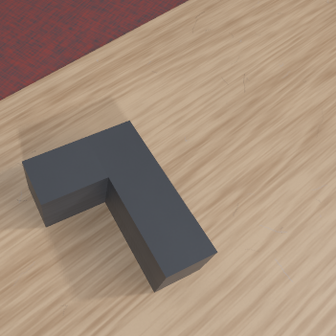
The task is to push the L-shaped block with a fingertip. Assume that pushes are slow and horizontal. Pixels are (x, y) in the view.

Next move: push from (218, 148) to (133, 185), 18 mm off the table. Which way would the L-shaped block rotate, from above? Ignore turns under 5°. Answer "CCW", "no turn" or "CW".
no turn
